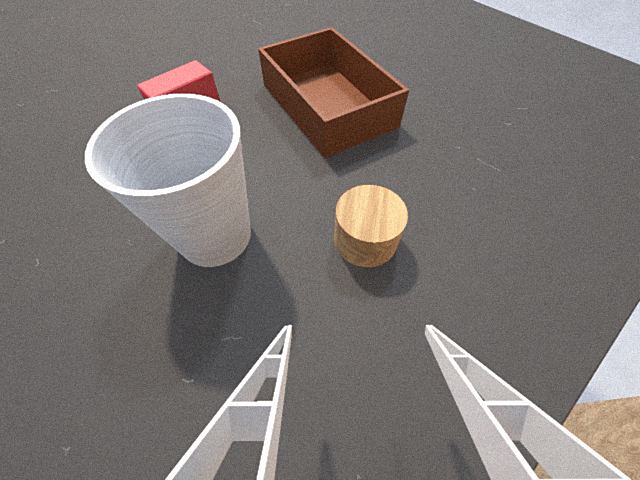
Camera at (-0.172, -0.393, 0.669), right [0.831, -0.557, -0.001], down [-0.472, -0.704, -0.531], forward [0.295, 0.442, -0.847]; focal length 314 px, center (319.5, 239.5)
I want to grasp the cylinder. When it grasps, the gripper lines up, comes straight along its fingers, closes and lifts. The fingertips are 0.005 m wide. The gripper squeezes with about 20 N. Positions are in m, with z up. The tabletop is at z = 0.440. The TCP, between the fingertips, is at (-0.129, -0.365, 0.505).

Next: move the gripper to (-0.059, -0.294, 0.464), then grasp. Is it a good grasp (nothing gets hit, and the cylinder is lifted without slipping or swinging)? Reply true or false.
true
